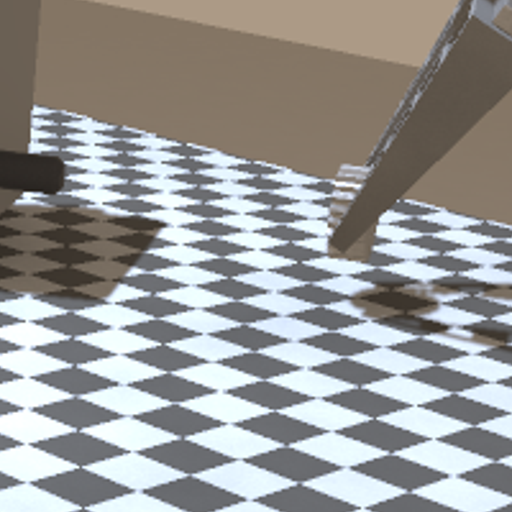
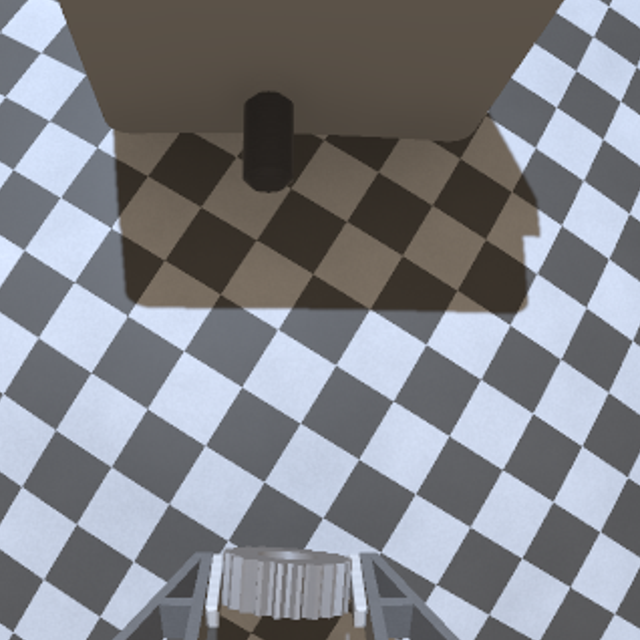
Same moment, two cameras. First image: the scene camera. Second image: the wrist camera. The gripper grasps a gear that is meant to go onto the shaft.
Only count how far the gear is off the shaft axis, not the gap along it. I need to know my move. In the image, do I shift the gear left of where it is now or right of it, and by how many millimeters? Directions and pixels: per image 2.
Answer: Left of it, 4.3 mm

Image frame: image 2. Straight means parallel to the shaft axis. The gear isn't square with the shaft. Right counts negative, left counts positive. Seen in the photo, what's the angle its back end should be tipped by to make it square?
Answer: -4°

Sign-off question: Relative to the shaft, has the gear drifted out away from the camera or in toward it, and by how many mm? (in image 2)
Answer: Out away from the camera, 1.5 mm

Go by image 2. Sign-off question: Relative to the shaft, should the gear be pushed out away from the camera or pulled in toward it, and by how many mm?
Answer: In toward the camera, 1.5 mm
